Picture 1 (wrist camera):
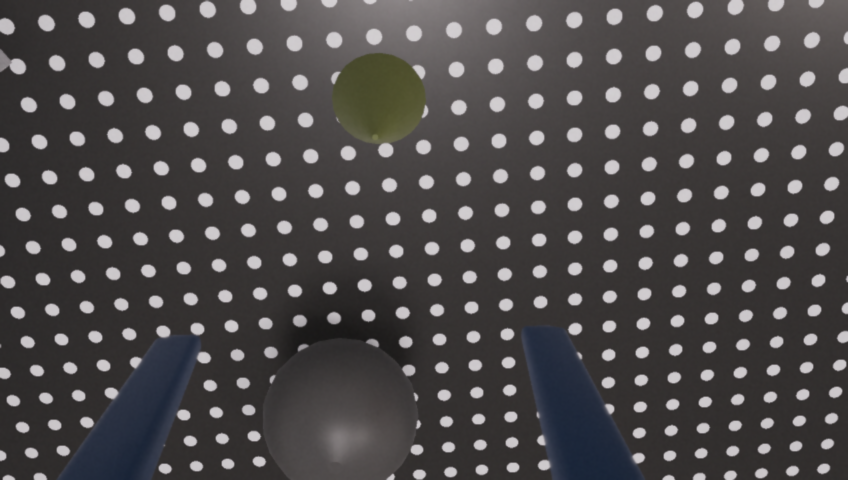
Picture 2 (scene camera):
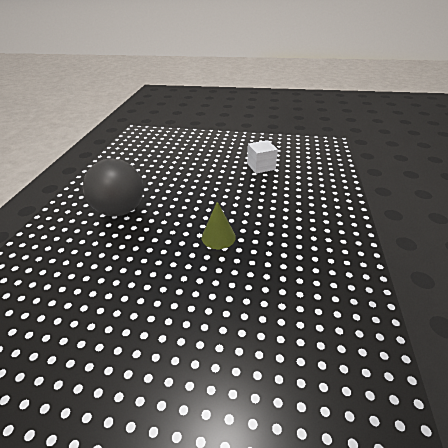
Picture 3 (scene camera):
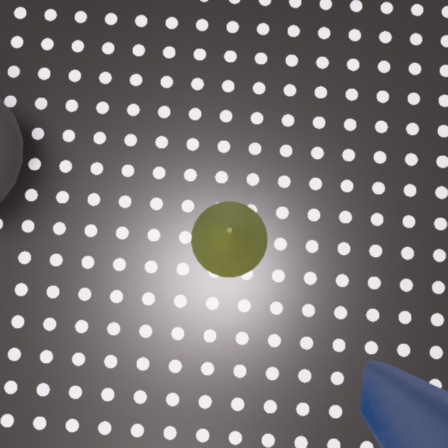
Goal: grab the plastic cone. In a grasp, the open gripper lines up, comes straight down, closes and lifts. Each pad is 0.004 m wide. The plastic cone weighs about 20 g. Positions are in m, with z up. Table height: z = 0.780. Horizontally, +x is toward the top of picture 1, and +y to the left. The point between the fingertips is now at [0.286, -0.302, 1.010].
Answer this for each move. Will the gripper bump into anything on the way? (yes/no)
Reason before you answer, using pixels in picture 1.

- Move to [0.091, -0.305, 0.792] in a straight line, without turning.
Path of the gripper's tip: [361, 338] to [399, 438]
Height above the table: 0.230 m to 0.012 m
After 0.219 m, a finger hits the ball at [327, 432].
Answer: yes
